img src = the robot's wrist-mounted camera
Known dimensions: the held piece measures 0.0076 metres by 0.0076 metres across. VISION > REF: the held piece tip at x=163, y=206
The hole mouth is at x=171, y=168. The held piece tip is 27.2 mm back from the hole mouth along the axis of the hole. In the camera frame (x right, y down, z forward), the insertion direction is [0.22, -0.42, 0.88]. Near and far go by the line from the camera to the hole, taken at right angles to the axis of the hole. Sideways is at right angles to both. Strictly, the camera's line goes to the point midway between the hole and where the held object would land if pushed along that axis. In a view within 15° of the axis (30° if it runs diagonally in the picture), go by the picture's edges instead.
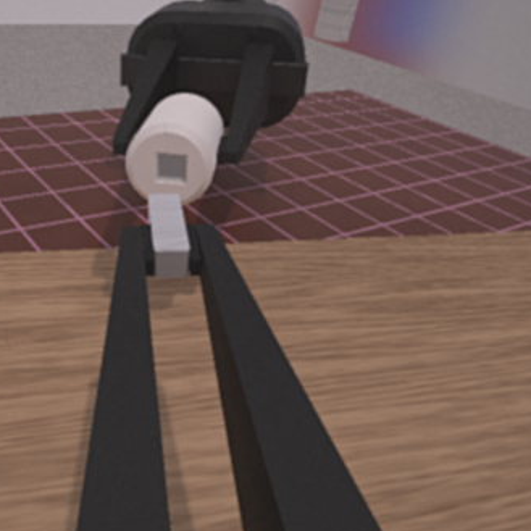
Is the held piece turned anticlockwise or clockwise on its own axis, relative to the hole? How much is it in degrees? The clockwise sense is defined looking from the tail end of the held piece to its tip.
anticlockwise, 0.6 deg
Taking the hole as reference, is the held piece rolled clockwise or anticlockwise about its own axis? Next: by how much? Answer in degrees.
anticlockwise, 0.6 deg
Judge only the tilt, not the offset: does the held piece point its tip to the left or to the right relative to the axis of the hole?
left
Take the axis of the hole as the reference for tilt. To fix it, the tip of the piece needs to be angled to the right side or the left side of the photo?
It needs to be angled to the right side.
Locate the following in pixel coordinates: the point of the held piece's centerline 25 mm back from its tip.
x=171, y=261
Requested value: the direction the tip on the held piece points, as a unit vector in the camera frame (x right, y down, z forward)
[-0.02, -0.50, 0.87]
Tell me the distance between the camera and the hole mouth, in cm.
18.1 cm
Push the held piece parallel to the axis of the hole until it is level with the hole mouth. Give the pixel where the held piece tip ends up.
x=178, y=169
